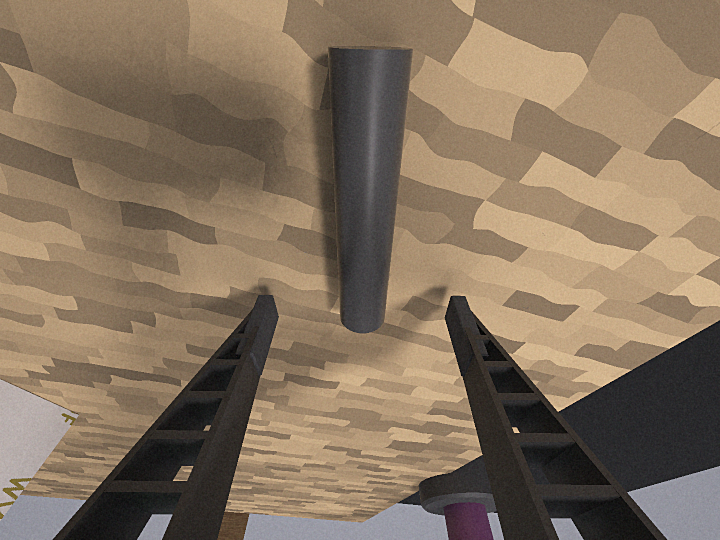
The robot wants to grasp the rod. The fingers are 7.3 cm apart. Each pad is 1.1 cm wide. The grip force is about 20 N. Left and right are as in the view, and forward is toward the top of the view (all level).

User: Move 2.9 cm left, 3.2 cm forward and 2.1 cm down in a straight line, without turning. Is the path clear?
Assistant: No.
